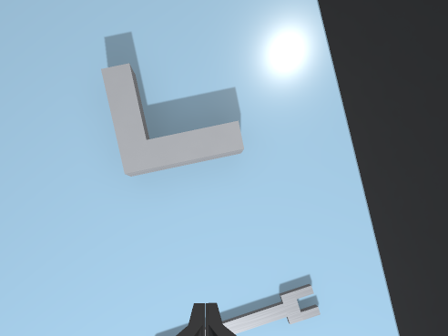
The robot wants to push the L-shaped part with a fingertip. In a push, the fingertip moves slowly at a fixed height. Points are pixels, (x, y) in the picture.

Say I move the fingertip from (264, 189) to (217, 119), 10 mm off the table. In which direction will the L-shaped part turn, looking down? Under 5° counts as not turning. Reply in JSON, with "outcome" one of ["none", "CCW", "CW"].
{"outcome": "CCW"}
